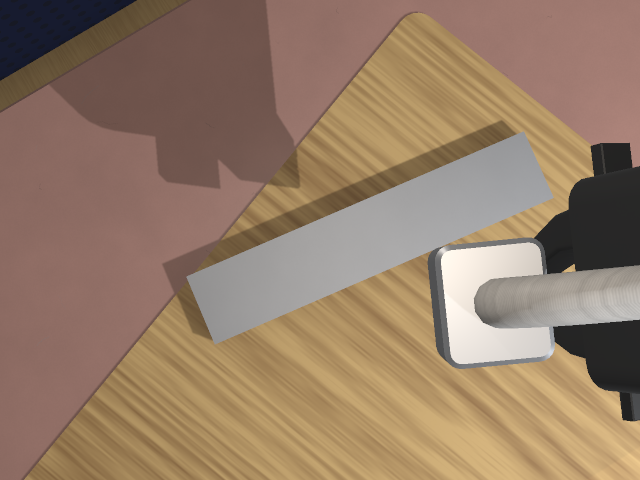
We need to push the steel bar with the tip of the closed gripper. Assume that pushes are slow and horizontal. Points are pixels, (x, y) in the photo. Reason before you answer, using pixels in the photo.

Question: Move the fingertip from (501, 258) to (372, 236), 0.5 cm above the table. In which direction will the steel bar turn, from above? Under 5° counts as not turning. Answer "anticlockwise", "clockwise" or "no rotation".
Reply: Center of mass: (369, 237)
Looking along the push, its line passes 0.1 cm right of the center of mass.
The fingertip meets that side 57° from head-on, so it slides along it, and the force ends up right of the center of mass.
That turns it counterclockwise.
Answer: anticlockwise
